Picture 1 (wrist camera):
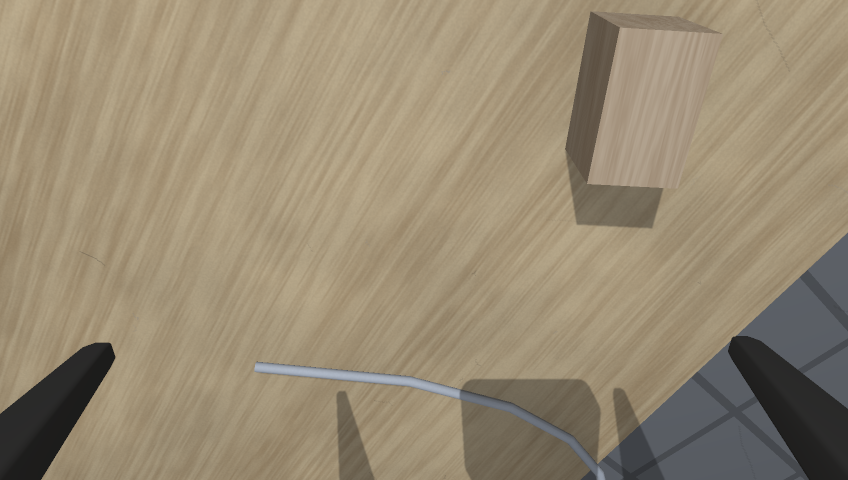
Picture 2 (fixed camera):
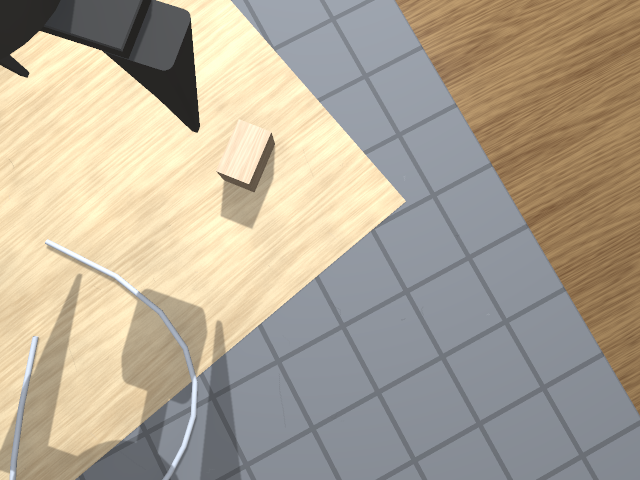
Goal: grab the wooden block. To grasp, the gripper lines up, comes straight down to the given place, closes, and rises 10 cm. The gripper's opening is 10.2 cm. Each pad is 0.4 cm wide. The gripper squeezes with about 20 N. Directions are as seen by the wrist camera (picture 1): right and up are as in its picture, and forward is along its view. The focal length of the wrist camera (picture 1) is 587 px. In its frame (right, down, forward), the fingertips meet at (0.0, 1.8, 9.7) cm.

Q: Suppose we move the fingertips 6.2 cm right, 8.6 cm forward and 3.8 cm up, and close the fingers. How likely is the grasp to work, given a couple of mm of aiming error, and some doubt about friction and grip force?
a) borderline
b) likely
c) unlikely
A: a
